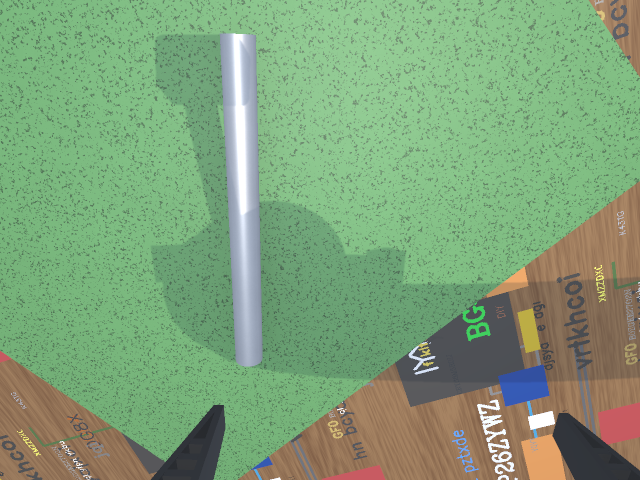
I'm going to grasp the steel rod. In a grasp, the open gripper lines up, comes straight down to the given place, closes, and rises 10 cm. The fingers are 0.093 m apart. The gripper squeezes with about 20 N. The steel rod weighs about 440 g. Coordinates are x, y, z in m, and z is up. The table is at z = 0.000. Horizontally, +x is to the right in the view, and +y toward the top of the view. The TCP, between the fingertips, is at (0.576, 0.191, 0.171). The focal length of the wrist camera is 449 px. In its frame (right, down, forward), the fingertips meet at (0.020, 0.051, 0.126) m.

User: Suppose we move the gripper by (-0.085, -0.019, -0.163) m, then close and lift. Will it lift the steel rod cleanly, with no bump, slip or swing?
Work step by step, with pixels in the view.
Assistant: Open fingertips: (146, 246) and (293, 250)
Their height above the table: 0.008 m
Way in: clear.
The fingers overlap it by 0.011 m from their tips.
Width at the pads: 0.019 m
Once gripped, the pads press on it about 5° from head-on.
Weight: about 440 g
Center of mass: (244, 219), 0.021 m horizontally from the middle of where it's gripped
The pads can hold that.
Answer: Yes

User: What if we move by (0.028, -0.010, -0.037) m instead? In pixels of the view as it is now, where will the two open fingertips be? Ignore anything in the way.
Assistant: (325, 361) and (580, 367)

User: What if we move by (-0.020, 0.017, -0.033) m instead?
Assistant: (180, 302) and (457, 308)

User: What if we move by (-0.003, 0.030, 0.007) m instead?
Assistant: (197, 342) and (583, 351)

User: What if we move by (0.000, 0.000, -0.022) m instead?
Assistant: (238, 365) and (523, 372)
